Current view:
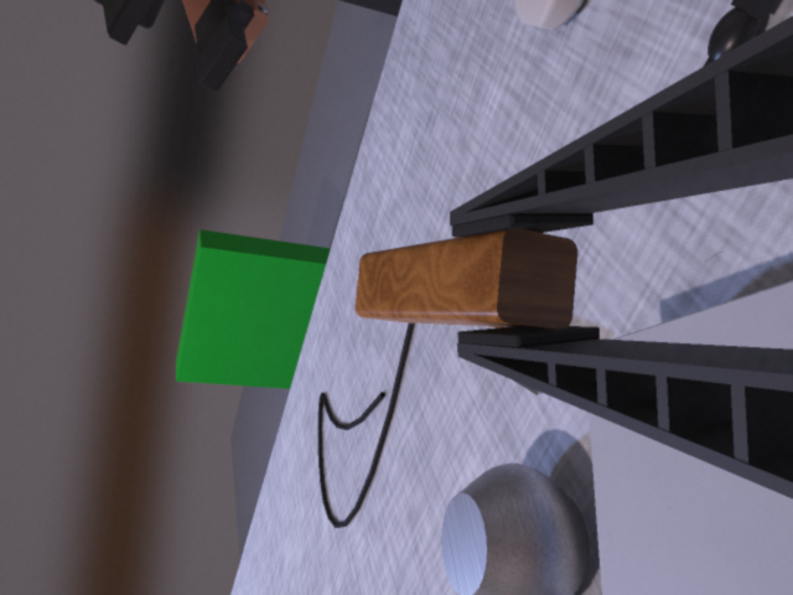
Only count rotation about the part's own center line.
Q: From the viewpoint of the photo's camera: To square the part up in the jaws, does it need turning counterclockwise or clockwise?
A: Counterclockwise
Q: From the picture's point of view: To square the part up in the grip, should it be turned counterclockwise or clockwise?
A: Counterclockwise
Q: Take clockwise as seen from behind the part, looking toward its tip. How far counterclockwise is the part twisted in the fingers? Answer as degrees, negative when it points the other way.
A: -10
